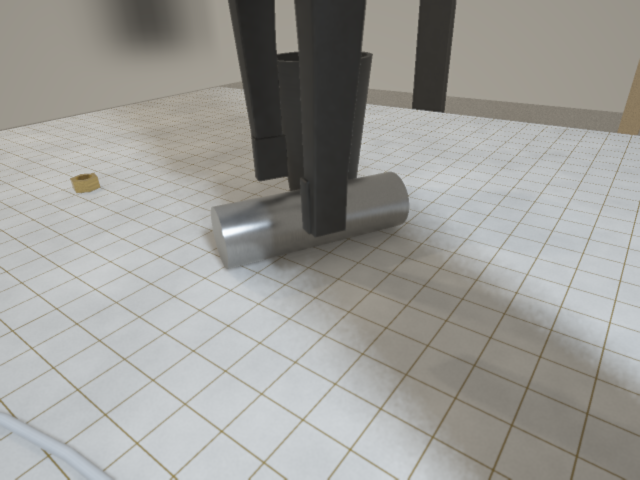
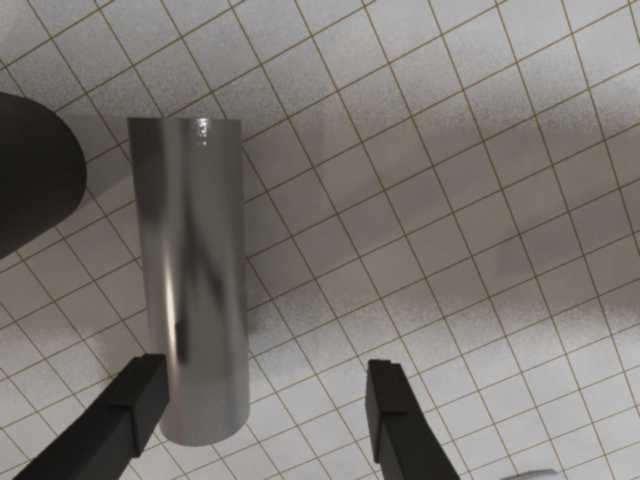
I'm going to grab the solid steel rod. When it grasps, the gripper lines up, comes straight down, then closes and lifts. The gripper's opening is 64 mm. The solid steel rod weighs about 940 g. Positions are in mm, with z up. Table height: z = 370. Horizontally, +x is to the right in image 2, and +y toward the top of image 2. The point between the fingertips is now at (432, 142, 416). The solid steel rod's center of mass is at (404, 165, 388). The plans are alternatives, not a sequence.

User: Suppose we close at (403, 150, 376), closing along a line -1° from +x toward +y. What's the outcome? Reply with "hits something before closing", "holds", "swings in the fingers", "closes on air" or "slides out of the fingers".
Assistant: holds

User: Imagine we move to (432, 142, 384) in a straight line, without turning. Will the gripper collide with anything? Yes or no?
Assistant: Yes

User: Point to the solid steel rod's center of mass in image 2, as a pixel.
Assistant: (196, 281)

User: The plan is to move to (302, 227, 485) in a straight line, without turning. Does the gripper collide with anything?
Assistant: Yes.
